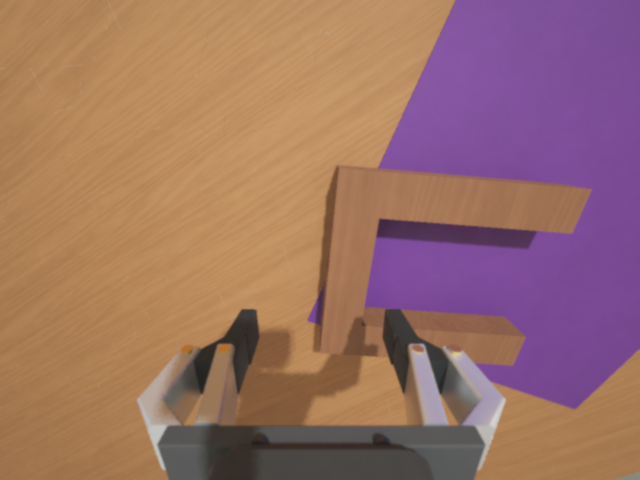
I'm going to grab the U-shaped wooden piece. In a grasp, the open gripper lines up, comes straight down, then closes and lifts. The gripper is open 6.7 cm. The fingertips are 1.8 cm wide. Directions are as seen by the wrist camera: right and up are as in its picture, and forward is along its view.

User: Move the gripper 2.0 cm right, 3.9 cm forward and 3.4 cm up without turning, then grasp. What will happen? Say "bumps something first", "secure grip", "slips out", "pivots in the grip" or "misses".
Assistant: secure grip
